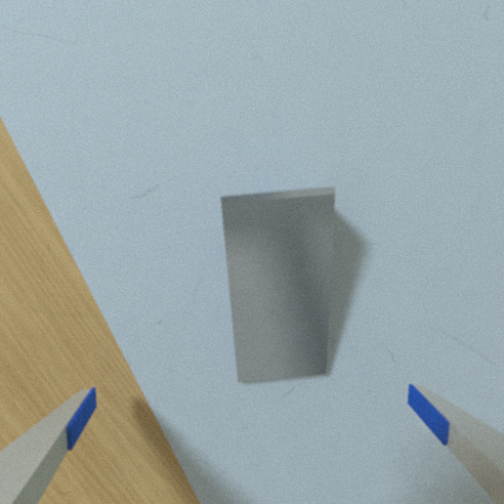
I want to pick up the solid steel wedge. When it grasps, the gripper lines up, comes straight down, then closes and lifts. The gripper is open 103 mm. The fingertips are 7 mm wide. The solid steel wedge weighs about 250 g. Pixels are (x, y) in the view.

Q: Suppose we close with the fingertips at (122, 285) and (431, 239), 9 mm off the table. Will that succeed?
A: Yes
